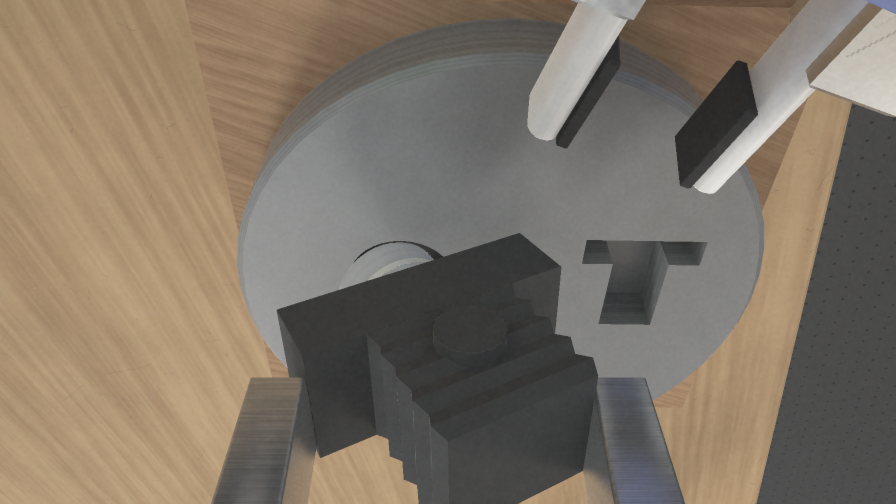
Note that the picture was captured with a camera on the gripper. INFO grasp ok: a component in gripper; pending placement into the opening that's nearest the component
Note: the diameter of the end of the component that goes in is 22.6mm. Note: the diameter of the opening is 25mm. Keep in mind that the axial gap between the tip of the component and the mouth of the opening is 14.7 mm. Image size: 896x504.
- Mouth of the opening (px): (402, 281)
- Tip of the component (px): (386, 288)
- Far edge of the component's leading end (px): (387, 328)
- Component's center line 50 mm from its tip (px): (520, 454)
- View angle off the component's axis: 41°
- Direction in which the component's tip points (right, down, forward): [-0.48, -0.48, 0.73]
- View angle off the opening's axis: 44°
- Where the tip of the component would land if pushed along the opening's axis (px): (390, 242)
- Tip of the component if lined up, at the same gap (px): (398, 327)
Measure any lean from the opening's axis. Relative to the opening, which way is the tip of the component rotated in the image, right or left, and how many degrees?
Left, 28 degrees
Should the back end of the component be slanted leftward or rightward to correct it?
It should be slanted leftward.
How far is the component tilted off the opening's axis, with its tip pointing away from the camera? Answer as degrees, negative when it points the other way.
11
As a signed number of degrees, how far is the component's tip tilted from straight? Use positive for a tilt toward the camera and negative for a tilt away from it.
-11°
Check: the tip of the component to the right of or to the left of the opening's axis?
Left
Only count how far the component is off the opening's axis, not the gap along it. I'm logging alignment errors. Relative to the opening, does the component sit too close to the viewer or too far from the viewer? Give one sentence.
It sits too close to the viewer.
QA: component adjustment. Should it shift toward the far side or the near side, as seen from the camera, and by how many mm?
Far side, 12 mm
